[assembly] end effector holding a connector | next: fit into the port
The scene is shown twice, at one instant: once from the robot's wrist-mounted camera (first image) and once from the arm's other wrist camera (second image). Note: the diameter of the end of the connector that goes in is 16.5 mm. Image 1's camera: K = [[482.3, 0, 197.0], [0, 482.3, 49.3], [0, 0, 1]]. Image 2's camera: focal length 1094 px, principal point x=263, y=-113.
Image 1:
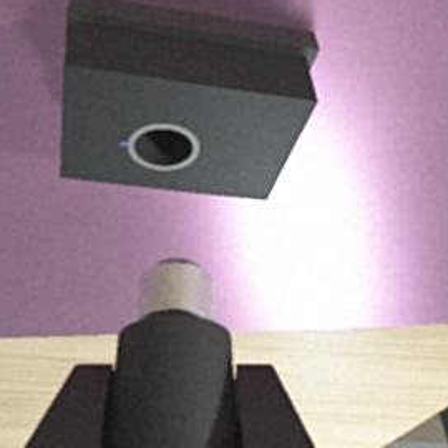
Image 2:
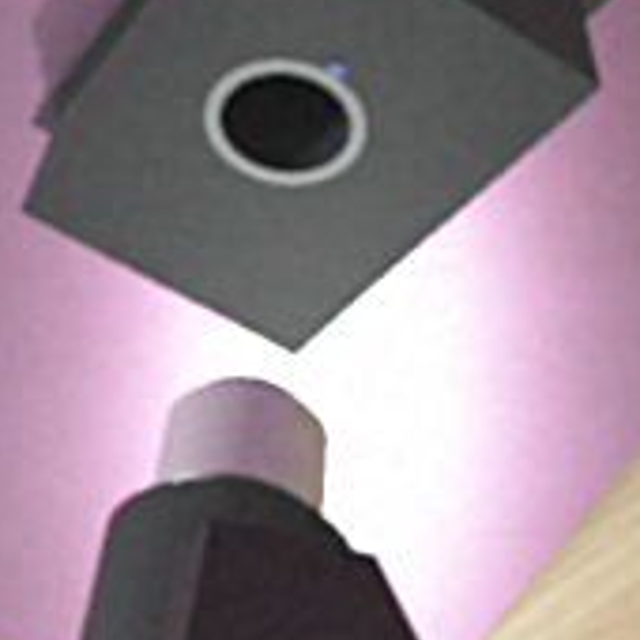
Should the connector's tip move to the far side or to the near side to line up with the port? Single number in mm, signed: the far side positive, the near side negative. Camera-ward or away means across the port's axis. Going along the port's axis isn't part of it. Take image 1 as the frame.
2.4
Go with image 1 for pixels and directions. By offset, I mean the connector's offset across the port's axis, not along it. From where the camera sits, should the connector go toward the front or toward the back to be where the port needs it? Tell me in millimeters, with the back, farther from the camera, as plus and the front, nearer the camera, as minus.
+2.4 mm
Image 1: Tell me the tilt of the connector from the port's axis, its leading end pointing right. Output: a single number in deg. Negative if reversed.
-0.8
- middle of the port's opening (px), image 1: x=163, y=148
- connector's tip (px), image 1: x=176, y=270
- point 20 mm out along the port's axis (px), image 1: x=159, y=210
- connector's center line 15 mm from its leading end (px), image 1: x=174, y=345
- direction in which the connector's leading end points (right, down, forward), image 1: [-0.01, -0.63, 0.78]
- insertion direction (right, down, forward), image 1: [0.00, -0.64, 0.77]
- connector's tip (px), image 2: x=250, y=410
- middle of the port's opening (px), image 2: x=284, y=124
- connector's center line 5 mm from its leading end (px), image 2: x=243, y=457
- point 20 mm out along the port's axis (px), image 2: x=267, y=247
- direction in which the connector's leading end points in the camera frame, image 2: [0.11, -0.51, 0.85]
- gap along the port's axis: 36.2 mm
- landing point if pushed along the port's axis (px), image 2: x=285, y=155
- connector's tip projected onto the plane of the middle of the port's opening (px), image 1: x=180, y=143
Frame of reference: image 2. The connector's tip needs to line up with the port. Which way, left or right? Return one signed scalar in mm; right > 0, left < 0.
-0.6
